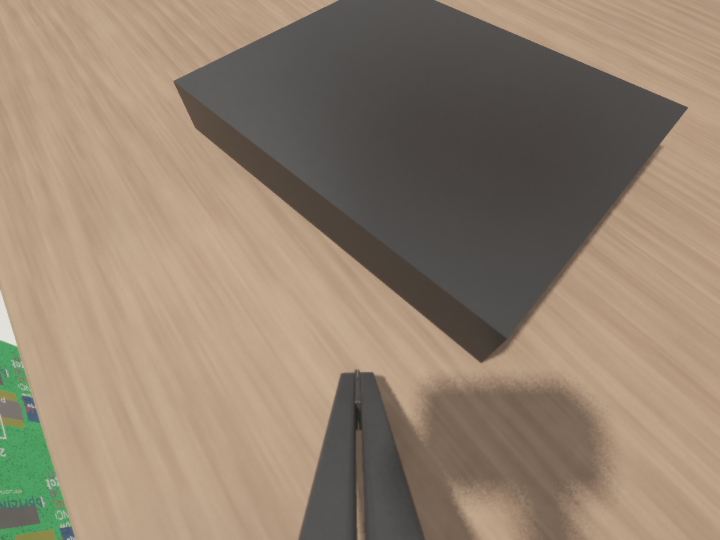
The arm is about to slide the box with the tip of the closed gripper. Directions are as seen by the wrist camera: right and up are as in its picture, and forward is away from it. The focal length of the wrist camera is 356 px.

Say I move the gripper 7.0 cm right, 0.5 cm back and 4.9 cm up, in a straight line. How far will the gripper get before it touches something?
About 3.4 cm

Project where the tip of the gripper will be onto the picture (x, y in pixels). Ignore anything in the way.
[586, 227]

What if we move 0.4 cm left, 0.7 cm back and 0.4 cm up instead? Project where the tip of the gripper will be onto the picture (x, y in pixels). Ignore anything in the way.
[344, 375]
